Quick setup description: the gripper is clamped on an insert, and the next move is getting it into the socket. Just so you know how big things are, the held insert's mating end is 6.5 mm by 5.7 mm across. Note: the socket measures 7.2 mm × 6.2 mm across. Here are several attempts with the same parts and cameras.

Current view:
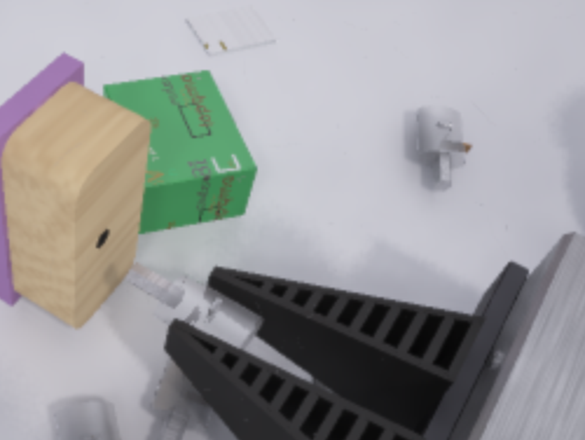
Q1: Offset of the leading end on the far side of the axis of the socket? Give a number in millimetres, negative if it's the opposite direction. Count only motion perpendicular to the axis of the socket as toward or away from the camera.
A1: 3.0
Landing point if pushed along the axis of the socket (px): (98, 252)
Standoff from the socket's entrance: 11.6 mm

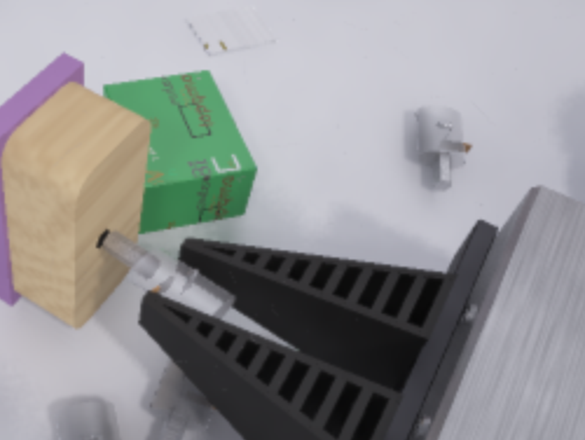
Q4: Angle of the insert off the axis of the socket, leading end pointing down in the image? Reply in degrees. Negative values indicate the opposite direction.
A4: -3
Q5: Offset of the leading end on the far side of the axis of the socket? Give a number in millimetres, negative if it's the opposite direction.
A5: -1.2
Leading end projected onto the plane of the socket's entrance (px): (102, 235)
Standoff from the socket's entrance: 2.1 mm

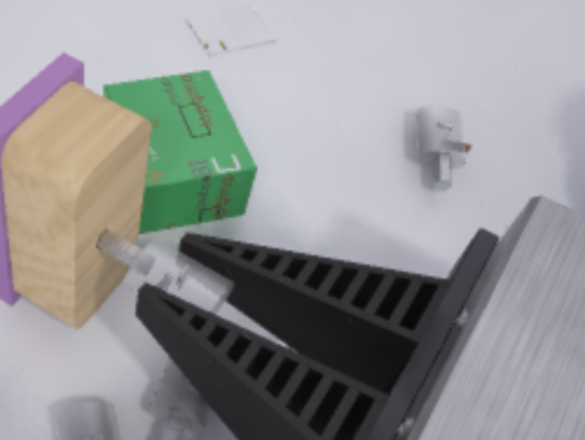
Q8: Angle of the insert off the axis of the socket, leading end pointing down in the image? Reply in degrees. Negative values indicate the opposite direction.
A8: 0
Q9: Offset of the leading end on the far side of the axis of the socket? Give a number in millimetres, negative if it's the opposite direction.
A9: 0.0
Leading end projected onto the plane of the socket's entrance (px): (102, 238)
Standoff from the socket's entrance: 0.1 mm

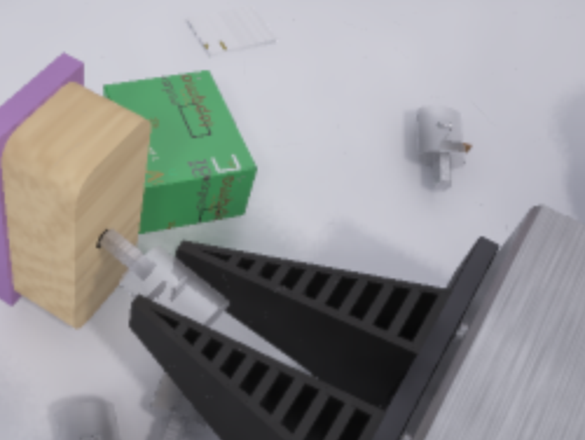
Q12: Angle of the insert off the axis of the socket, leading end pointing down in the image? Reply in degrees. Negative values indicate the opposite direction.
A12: -9
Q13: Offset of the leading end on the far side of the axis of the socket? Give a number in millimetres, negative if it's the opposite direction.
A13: -1.6
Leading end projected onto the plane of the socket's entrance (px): (103, 234)
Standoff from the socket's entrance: 1.4 mm

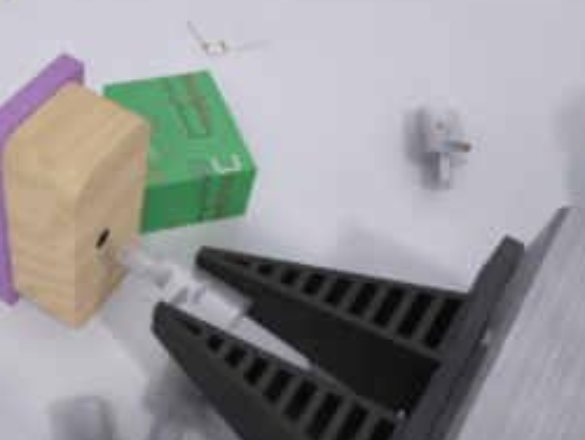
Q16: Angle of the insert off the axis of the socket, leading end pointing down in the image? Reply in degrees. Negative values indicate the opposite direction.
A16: -2
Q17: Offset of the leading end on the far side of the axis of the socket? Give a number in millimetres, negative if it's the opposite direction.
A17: -1.4
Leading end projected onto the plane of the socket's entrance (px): (100, 239)
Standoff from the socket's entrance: 6.7 mm

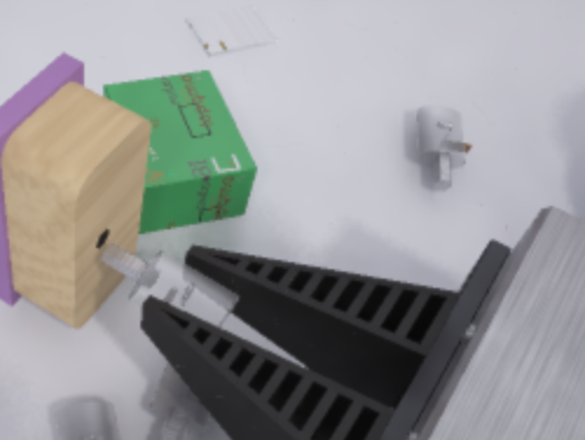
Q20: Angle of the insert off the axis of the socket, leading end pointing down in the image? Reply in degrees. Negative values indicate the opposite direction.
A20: 0
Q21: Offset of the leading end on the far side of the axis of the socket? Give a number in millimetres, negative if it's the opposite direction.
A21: -0.8
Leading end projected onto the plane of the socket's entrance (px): (97, 246)
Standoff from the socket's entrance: 3.3 mm
